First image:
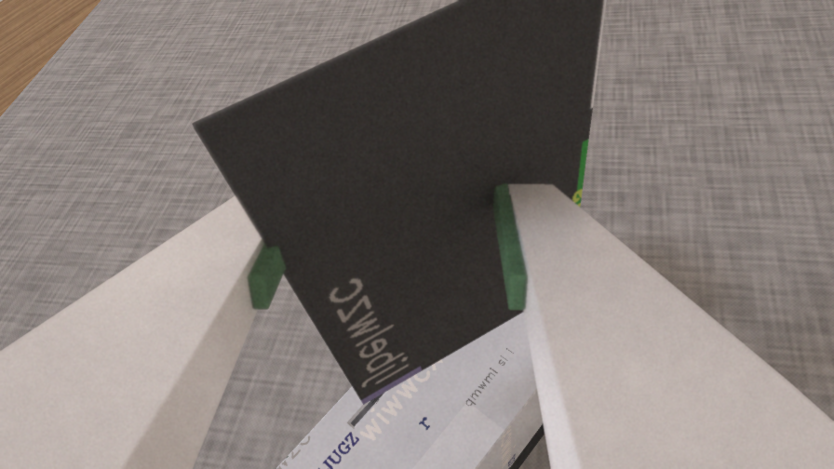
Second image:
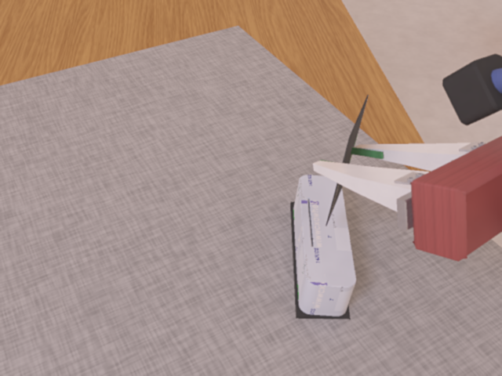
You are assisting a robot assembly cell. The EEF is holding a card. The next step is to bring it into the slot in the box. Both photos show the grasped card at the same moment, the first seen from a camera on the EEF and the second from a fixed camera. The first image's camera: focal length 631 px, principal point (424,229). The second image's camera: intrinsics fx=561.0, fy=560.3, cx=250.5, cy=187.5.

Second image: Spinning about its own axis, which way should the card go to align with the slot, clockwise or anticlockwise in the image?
It should go anticlockwise.
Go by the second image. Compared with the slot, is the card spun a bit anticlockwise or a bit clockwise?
clockwise
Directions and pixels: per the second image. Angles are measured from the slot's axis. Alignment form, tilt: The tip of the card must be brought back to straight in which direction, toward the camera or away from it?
The tip must be brought back 1.6° toward the camera.
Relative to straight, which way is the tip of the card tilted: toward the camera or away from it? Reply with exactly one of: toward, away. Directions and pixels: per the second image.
away
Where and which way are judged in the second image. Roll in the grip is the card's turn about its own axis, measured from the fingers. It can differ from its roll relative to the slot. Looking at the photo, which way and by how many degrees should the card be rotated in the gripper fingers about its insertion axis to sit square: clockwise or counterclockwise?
clockwise, 30.0°
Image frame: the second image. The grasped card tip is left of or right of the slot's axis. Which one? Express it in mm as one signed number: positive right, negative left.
15.7
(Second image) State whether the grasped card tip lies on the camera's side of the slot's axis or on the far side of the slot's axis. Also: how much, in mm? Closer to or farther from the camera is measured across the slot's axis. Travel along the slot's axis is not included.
Far side, 4.4 mm
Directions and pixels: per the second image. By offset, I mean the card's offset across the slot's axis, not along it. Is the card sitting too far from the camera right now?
Yes
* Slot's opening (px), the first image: (423,343)
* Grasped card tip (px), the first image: (469,341)
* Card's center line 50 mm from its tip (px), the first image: (448,209)
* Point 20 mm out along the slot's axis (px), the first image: (414,306)
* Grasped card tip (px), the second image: (335,203)
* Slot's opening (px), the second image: (310,221)
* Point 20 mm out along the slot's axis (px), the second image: (314,203)
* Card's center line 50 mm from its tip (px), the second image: (348,154)
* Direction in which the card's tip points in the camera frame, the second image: [-0.09, 0.72, 0.69]
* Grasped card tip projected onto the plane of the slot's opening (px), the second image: (330,222)
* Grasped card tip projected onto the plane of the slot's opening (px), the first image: (473,378)
